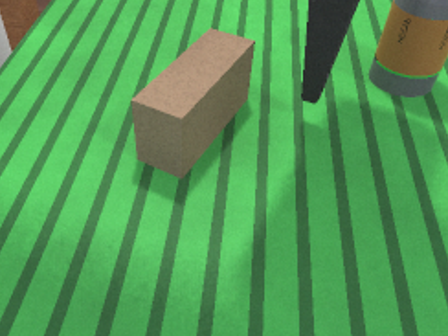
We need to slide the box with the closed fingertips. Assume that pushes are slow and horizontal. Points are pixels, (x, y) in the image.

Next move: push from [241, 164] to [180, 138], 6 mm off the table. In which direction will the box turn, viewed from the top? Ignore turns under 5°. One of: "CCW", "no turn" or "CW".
CW
